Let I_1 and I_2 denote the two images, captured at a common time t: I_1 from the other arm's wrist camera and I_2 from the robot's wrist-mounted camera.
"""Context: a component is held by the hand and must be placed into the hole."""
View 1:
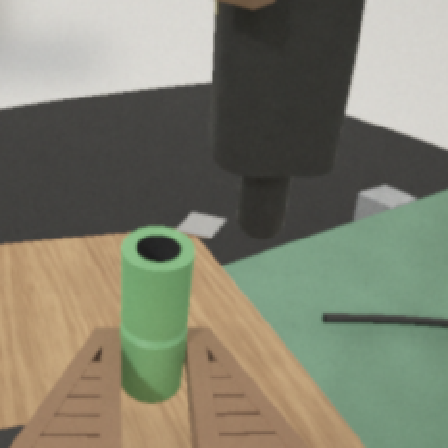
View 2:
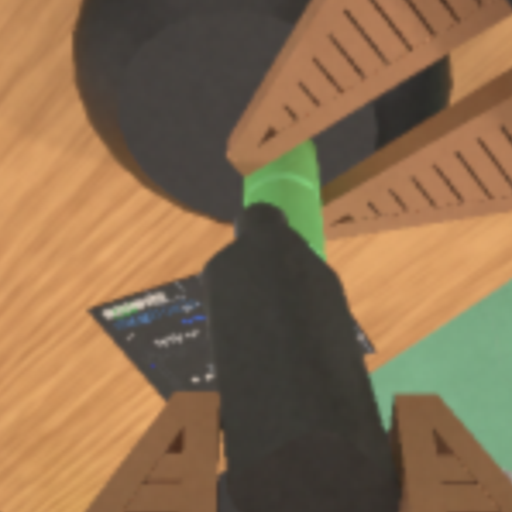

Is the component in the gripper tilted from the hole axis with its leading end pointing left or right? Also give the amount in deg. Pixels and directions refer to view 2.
Left, 6 degrees

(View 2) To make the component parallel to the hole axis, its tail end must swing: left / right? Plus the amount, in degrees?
Left, 6 degrees

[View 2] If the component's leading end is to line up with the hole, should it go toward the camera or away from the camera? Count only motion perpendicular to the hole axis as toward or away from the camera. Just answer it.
Away

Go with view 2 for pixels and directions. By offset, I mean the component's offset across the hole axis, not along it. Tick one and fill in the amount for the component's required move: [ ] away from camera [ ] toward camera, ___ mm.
Away from camera, 13.7 mm

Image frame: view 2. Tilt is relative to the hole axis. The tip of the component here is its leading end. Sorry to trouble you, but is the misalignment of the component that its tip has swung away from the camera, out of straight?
Yes

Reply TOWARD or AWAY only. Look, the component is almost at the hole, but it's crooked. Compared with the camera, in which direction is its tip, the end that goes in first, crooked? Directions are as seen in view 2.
AWAY
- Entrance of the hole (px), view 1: [158, 248]
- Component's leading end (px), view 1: [259, 226]
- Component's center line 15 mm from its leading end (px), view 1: [273, 130]
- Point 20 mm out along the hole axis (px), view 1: [164, 122]
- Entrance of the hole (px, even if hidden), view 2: [285, 270]
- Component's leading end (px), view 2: [259, 220]
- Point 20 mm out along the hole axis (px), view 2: [290, 374]
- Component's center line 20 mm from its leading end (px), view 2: [281, 324]
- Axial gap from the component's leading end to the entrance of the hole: 7.9 mm
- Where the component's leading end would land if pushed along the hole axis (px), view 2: [259, 183]
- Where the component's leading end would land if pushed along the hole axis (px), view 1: [251, 272]
